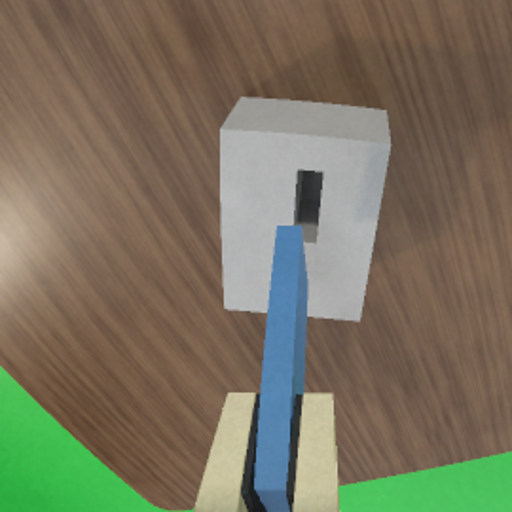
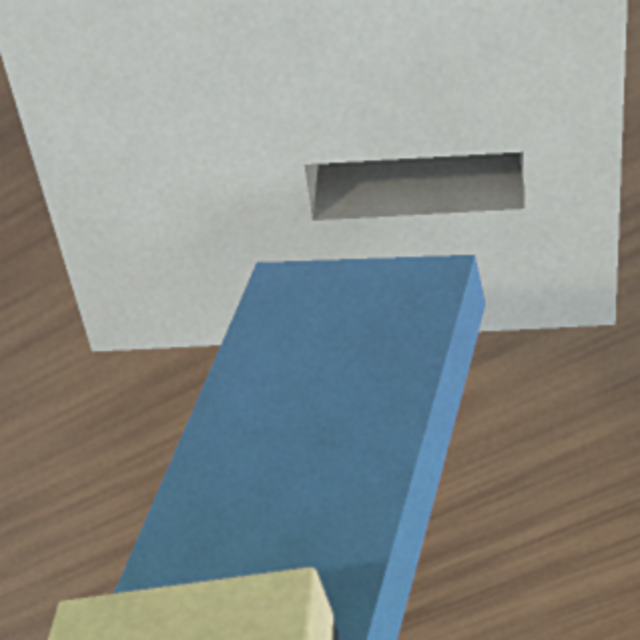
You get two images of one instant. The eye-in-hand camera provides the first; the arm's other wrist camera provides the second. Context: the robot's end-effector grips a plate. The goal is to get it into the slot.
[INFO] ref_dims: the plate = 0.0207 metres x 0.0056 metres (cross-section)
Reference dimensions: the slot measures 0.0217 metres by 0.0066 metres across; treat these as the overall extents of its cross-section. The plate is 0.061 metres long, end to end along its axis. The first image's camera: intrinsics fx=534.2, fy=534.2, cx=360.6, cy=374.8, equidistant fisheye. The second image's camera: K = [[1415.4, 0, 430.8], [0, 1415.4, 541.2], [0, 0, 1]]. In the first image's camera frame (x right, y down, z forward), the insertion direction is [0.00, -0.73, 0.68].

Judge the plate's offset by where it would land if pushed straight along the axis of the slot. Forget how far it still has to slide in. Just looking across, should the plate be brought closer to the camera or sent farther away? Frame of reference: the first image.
closer

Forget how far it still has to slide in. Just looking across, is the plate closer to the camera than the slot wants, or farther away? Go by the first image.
farther away

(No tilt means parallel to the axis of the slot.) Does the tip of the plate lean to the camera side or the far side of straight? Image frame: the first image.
It leans to the camera side, by 11.3°.

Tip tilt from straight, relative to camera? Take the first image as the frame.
11.3° toward the camera.

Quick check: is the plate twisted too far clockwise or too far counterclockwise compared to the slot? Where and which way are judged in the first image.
counterclockwise

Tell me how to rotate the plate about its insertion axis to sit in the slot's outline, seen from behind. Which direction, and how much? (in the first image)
Clockwise, 7.5 degrees

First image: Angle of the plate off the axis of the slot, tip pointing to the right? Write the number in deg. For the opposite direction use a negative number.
-3.9
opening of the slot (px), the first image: [307, 207]
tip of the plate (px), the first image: [293, 256]
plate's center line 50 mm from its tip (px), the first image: [281, 452]
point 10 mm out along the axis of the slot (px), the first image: [303, 227]
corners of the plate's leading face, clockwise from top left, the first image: [276, 225], [301, 224], [308, 284], [286, 285]
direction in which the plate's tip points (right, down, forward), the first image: [-0.02, -0.85, 0.52]
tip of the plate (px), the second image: [370, 281]
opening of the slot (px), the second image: [415, 187]
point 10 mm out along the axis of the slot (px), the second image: [415, 245]
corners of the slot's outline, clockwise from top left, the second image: [304, 164], [523, 151], [524, 209], [312, 220]
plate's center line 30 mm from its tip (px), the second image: [285, 528]
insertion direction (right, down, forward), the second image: [0.00, -0.73, 0.68]
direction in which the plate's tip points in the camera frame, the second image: [0.20, -0.76, 0.62]
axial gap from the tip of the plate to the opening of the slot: 0.0176 m
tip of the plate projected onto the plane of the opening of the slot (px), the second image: [376, 175]
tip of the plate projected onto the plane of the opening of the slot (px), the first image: [300, 219]
